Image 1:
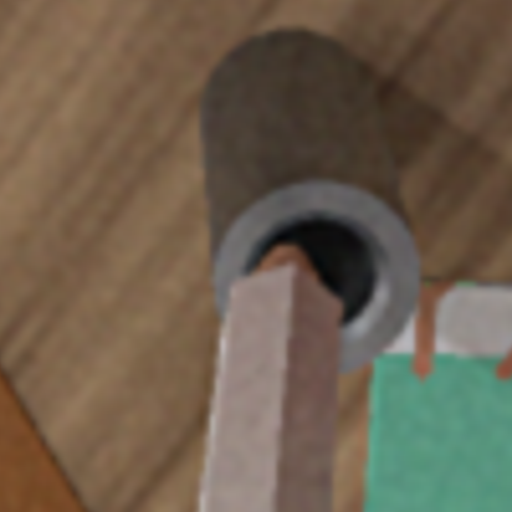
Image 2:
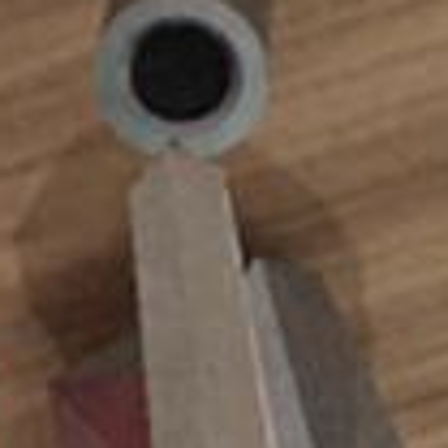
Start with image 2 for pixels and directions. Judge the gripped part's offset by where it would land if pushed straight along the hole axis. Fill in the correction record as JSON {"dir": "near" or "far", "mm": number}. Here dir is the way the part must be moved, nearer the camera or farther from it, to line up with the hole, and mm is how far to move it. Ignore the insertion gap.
{"dir": "near", "mm": 5.1}
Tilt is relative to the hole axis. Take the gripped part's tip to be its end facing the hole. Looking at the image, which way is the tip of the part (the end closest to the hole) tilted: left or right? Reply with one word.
left
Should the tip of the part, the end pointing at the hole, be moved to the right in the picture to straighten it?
Yes
